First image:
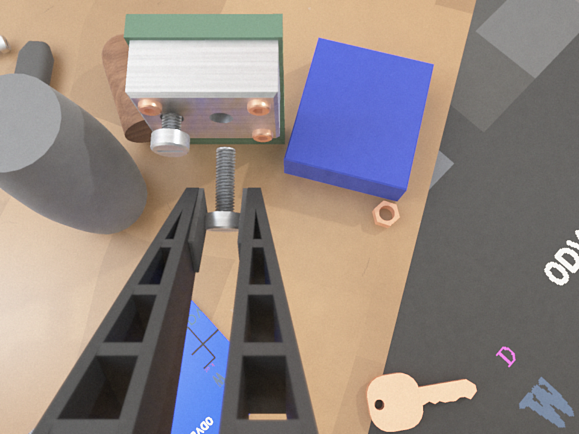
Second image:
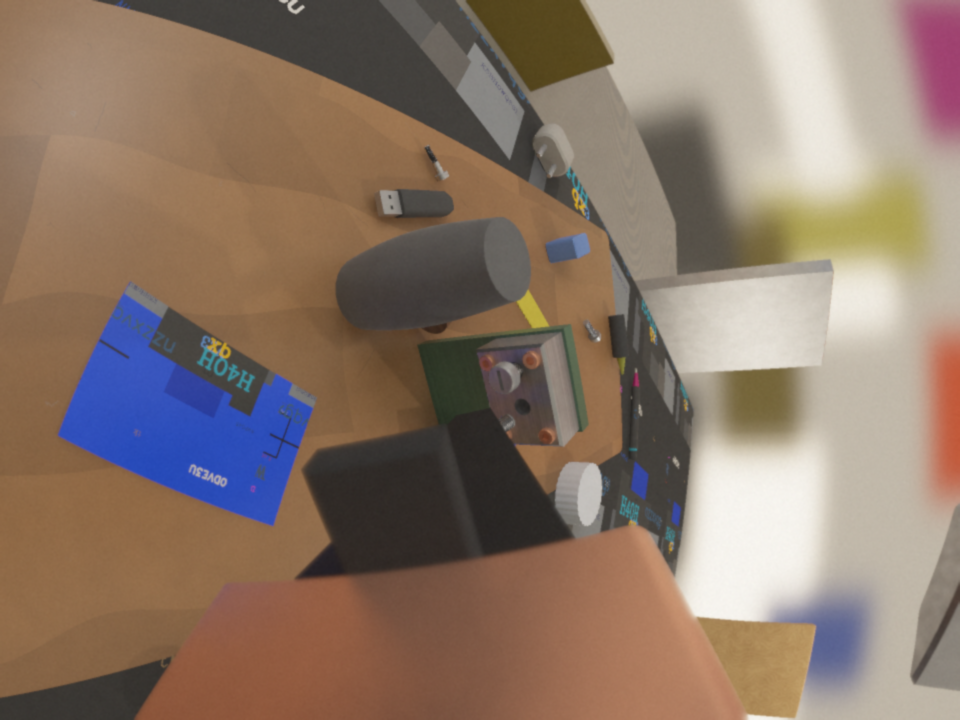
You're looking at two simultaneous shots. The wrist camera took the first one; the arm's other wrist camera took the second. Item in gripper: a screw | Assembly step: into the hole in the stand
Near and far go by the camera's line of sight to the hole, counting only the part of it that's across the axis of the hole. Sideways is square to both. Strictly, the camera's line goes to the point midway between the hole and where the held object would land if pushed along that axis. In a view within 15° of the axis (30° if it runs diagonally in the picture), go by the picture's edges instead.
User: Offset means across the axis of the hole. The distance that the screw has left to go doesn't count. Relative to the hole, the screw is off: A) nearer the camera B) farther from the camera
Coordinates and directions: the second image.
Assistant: B

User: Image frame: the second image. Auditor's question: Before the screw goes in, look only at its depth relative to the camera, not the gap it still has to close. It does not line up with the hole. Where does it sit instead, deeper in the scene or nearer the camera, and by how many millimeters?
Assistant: Deeper in the scene, 2 mm

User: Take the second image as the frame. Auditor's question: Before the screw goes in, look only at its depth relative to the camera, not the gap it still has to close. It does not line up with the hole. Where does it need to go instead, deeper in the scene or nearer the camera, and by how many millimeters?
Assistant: Nearer the camera, 2 mm

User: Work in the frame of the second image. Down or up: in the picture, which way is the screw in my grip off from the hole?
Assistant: down

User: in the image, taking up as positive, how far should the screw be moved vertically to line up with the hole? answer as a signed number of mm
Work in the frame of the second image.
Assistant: +1 mm

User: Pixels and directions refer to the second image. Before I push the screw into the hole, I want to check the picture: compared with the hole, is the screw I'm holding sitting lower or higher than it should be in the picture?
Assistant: lower
